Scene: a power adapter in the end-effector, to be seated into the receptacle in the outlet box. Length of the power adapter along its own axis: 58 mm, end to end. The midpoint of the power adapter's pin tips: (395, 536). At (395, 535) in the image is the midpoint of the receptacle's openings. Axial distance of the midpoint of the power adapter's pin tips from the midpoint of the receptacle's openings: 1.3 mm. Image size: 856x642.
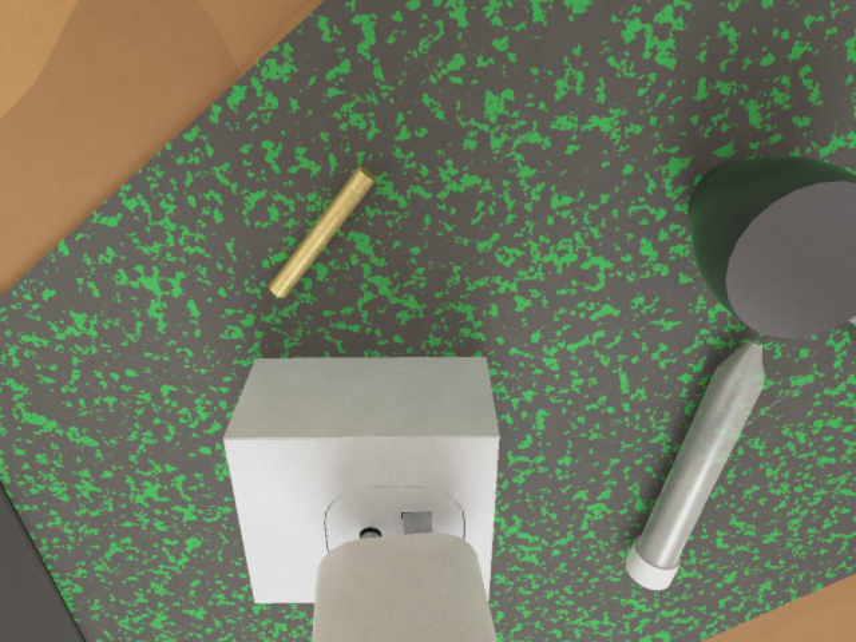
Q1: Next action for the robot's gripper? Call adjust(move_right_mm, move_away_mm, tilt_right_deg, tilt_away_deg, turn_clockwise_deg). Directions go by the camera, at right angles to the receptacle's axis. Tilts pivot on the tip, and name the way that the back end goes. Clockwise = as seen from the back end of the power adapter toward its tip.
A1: adjust(0.0, 1.0, -5, 4, 1)

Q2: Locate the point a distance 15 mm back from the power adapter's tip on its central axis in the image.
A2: (399, 586)

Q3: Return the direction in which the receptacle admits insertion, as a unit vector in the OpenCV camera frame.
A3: [-0.01, -0.48, 0.88]

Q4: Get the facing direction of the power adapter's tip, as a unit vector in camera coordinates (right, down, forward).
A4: [-0.10, -0.42, 0.90]

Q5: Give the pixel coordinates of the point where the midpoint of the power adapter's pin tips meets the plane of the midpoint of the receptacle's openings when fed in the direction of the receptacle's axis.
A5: (395, 532)

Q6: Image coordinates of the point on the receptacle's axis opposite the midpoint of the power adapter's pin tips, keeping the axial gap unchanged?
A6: (395, 539)

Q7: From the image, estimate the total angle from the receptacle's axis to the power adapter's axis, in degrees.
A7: 7
